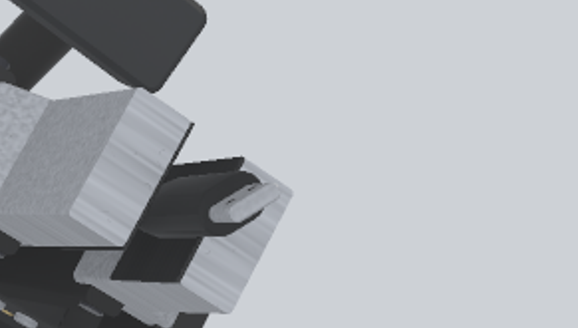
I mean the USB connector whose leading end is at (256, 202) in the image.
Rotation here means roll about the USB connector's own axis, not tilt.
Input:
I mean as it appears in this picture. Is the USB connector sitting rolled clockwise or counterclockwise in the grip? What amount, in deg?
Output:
30° clockwise
